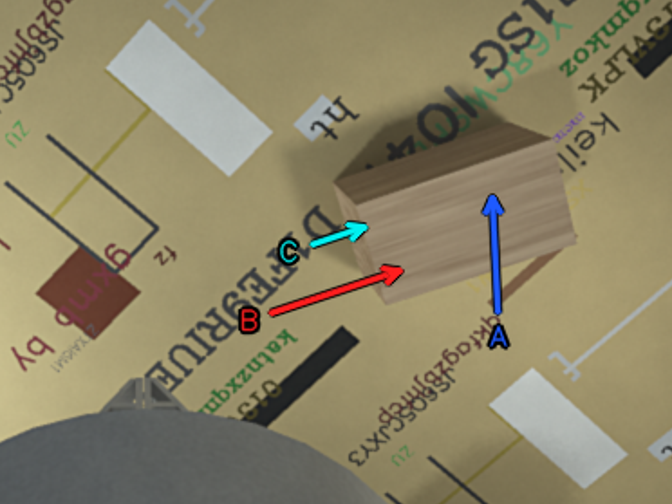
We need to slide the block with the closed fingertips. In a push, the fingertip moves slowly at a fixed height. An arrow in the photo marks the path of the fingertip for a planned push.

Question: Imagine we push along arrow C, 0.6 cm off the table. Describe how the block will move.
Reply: It slides along with almost no turn.

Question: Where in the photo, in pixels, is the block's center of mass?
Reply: (448, 211)

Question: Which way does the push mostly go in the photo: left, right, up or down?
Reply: right

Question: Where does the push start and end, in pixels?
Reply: From (312, 244) to (364, 227)
